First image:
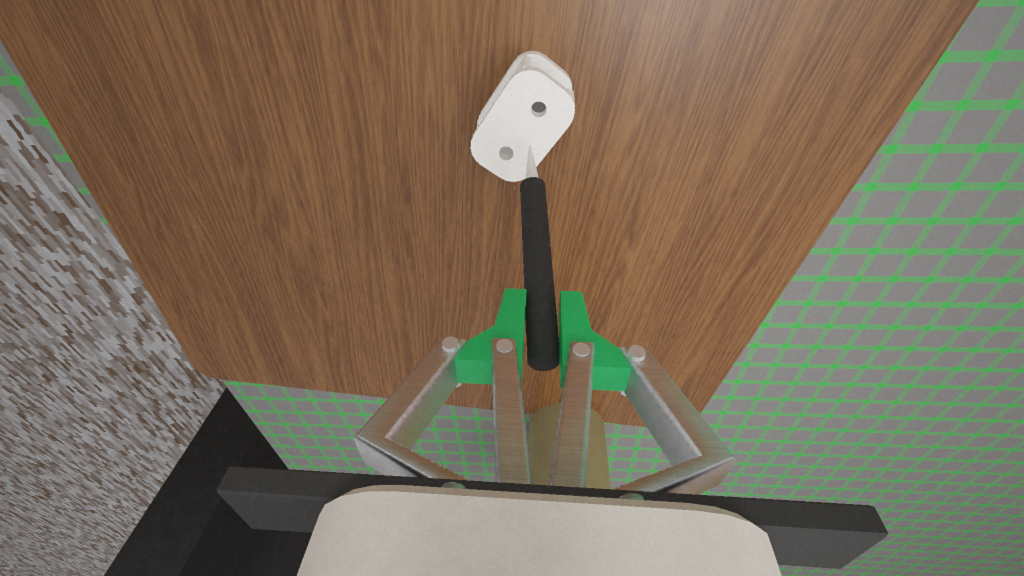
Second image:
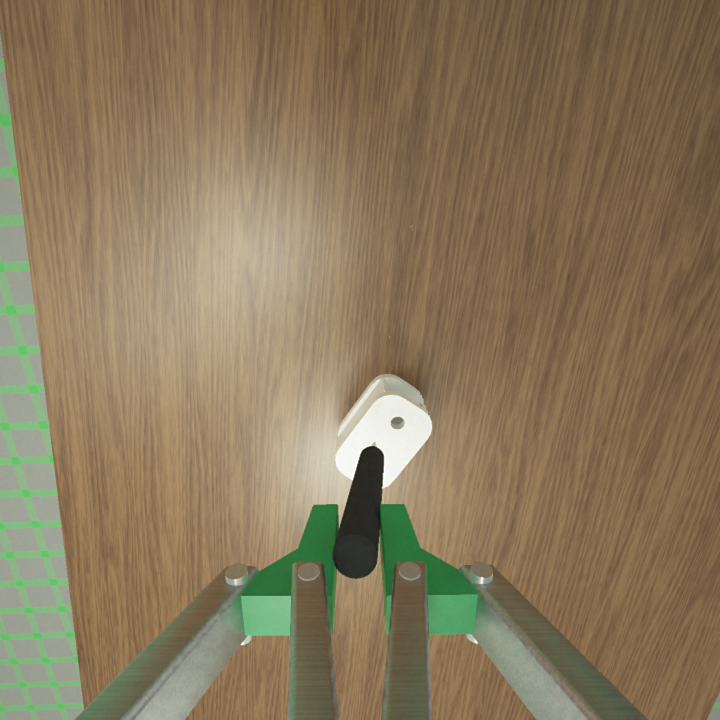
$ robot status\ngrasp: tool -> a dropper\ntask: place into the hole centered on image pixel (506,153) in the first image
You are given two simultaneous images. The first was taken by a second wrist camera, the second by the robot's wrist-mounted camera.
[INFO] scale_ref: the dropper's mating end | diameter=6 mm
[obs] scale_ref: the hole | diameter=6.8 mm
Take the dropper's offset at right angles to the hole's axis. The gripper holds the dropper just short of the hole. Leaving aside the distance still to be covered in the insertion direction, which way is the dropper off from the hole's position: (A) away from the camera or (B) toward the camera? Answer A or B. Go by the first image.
B
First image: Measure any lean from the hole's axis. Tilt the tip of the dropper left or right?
Right
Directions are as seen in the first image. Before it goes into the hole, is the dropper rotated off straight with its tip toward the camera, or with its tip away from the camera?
It's rotated with its tip toward the camera.
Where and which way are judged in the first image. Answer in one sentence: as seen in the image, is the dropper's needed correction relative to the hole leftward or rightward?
Its needed correction is leftward.
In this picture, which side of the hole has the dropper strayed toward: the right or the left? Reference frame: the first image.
It has strayed toward the right.
